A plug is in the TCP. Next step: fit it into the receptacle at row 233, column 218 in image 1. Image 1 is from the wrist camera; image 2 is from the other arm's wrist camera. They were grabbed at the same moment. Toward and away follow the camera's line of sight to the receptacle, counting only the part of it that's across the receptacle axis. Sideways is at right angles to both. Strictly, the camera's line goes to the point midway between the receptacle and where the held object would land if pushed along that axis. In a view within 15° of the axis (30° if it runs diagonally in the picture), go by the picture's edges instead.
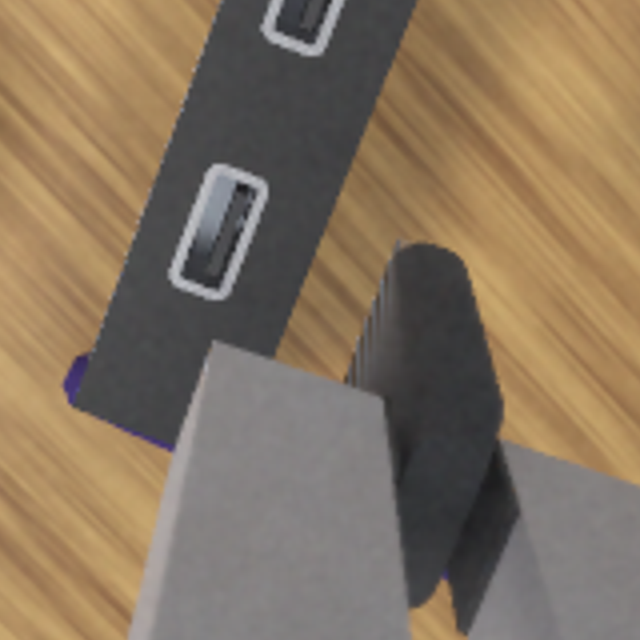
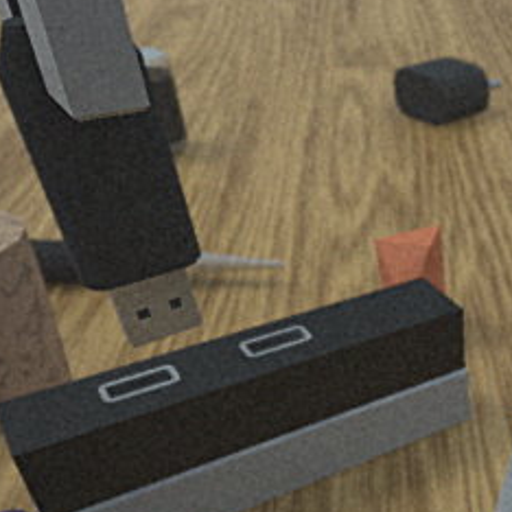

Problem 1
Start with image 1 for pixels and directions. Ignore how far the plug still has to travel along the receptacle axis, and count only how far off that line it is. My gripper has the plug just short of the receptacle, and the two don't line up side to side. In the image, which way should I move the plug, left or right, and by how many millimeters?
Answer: Left, 18.3 mm
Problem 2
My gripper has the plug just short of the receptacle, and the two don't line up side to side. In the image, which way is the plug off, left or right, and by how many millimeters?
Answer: Right, 18.3 mm
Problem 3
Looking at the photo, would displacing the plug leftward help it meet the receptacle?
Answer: Yes
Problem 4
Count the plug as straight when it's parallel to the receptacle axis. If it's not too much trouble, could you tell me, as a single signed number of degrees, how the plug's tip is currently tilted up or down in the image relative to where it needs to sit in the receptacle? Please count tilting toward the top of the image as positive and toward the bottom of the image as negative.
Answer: +2°
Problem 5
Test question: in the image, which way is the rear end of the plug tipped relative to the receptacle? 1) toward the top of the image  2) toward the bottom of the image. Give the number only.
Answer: 2
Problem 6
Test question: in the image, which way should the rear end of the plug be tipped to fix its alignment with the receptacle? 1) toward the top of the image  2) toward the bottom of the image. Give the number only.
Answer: 1
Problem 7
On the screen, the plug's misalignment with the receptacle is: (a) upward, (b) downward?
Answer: (b) downward
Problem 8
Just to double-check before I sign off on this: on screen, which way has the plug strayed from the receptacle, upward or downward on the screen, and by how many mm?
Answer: Downward, 2.1 mm
